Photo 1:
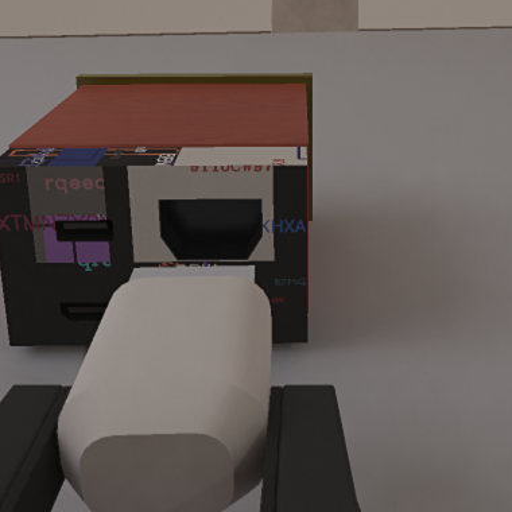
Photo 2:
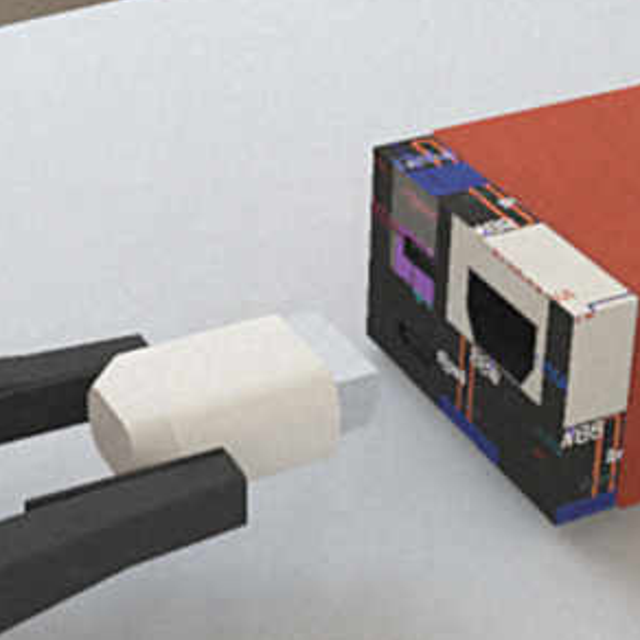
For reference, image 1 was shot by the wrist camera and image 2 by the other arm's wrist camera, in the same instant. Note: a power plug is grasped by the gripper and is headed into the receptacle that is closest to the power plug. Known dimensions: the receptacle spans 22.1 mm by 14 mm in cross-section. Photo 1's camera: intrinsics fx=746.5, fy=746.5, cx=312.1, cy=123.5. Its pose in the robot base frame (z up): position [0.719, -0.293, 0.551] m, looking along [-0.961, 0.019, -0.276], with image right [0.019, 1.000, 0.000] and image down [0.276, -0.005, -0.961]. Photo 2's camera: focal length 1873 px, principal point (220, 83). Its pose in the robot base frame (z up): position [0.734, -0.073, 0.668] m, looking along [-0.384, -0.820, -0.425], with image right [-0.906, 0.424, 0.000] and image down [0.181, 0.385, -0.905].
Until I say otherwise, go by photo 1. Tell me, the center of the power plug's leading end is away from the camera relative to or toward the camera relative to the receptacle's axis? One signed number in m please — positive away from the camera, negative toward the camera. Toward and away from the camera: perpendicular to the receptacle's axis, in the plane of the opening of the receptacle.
-0.0008

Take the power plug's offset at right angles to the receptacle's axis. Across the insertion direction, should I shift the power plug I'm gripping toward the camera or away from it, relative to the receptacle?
I should shift it away from the camera.

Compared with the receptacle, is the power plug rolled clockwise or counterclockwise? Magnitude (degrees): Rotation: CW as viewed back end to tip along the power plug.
0°

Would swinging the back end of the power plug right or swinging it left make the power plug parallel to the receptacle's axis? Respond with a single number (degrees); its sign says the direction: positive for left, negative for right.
1

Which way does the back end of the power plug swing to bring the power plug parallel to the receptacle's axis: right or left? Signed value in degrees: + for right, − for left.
-1
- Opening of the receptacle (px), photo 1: (211, 230)
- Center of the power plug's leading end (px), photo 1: (196, 299)
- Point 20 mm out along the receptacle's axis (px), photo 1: (200, 271)
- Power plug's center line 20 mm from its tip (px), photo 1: (182, 363)
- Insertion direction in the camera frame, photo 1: [-0.02, -0.28, 0.96]
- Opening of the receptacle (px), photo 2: (499, 330)
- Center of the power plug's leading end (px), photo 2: (346, 372)
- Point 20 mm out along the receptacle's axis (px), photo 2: (403, 356)
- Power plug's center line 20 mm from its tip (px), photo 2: (244, 400)
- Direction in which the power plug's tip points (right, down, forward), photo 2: [0.90, -0.18, 0.40]
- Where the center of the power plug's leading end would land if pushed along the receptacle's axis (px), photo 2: (502, 329)
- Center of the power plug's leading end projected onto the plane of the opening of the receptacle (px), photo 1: (215, 227)
